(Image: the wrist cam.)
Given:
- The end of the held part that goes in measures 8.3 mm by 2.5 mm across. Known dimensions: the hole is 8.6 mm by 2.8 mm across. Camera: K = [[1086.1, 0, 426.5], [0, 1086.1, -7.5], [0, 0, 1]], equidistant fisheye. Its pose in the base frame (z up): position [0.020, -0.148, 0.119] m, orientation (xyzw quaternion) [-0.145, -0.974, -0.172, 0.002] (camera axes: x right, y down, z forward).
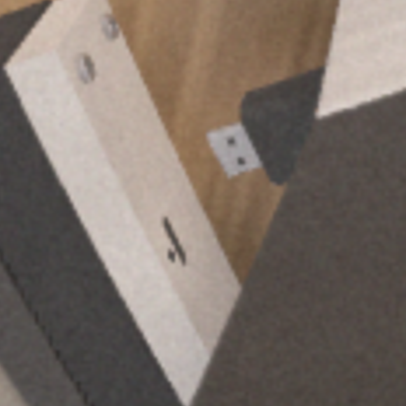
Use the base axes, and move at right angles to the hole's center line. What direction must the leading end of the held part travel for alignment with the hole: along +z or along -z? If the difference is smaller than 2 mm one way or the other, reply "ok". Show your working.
Move toward the bottom of the picture ≈ 11.0 mm, along [-0.02, 0.90, 0.44]
Move to the far side ≈ -0.4 mm, along [-0.01, 0.44, -0.90]
z: 11.0 × 0.44 + -0.4 × -0.9 = 5.2 mm
Answer: +z
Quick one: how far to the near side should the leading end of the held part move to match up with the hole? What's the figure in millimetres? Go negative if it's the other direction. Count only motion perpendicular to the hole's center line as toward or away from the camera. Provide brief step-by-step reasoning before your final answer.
Tip at [218, 154], hole at [174, 241]
Gap along the axis ≈ 10.9 mm
Pushed straight in, it lands at [154, 173]
Its miss has a component of 0.8 px to the far side
Scale that way ≈ 2.15 px/mm
Offset = 0.8 / 2.15 = 0.4 mm
Answer: 0.4
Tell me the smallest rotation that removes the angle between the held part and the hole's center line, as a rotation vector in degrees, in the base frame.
[0, -3, -3]
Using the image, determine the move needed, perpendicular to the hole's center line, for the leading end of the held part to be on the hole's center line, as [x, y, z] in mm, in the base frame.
[-0.3, 9.7, 5.2]
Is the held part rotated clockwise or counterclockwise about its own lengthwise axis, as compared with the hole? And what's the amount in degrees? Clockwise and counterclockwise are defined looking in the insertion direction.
Hard to tell from this view: probably between 14° clockwise and 17° counterclockwise. A closer look or another angle would help.
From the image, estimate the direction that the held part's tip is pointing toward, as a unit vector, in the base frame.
[1.00, 0.07, -0.05]
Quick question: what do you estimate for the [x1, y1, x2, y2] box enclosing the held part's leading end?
[206, 130, 229, 177]
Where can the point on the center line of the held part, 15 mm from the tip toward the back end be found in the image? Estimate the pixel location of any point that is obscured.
[307, 124]
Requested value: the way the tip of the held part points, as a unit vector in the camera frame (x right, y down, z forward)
[-0.94, 0.33, 0.12]
